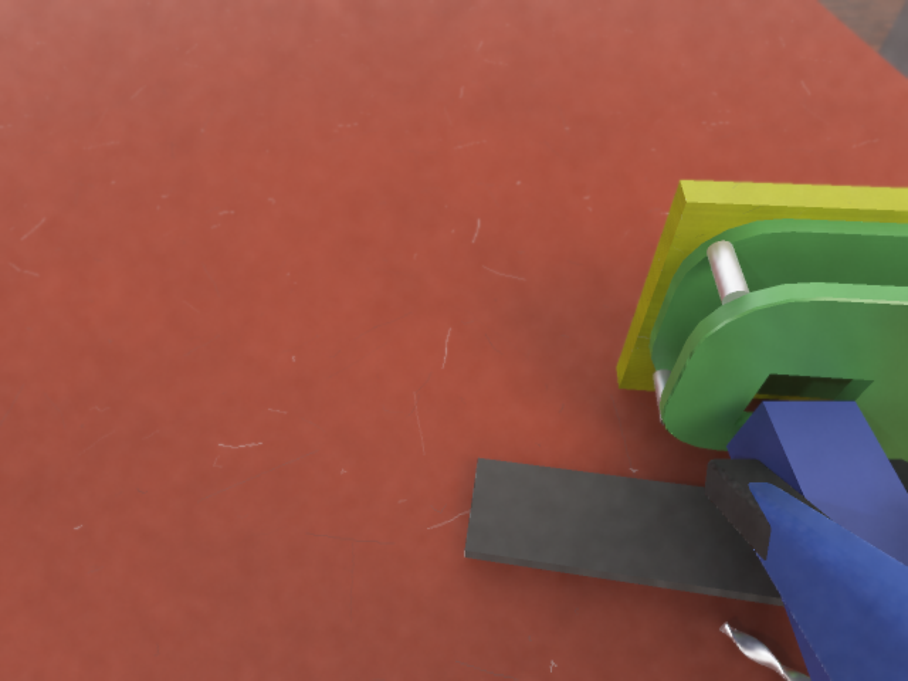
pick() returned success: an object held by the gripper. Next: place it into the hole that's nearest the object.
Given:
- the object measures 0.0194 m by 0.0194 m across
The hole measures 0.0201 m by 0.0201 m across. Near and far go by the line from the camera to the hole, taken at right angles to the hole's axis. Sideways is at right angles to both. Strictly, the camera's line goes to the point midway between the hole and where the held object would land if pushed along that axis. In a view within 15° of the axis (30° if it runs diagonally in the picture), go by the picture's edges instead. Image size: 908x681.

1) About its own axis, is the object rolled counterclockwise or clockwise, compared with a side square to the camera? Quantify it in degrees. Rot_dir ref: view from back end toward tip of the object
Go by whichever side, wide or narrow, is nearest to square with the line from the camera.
Clockwise, 36°
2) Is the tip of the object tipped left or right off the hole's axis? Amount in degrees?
Left, 5°
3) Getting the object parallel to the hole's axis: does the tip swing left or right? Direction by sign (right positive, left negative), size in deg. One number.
+5
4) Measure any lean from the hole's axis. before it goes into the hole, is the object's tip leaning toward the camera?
yes
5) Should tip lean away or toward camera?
away
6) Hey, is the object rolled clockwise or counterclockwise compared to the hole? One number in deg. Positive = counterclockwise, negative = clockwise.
-1
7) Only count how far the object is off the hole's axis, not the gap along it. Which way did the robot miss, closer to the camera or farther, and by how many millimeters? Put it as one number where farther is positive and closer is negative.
+5 mm
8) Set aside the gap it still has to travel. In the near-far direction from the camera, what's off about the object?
It's too far from the camera.
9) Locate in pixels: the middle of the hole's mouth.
[798, 404]
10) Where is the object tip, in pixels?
[786, 423]
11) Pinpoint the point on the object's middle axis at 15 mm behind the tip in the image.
[815, 487]
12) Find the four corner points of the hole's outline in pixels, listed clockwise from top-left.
[770, 373], [874, 380], [824, 432], [733, 425]
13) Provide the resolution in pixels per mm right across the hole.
5.4
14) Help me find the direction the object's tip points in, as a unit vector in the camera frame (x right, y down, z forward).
[0.00, -0.77, 0.64]
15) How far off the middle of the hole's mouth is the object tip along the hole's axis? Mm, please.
1 mm
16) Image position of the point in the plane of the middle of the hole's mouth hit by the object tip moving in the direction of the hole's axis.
[784, 419]
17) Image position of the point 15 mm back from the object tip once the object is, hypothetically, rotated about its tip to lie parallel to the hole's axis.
[807, 486]
